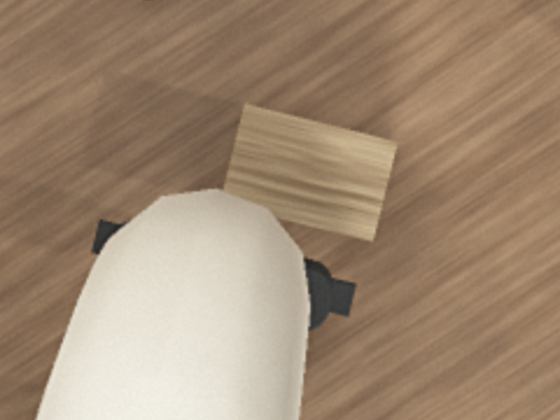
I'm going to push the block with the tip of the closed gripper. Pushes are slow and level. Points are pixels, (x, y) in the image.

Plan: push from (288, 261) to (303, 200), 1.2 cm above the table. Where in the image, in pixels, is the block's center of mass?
(309, 171)

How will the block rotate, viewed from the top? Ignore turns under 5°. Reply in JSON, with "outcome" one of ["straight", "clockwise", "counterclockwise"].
{"outcome": "straight"}
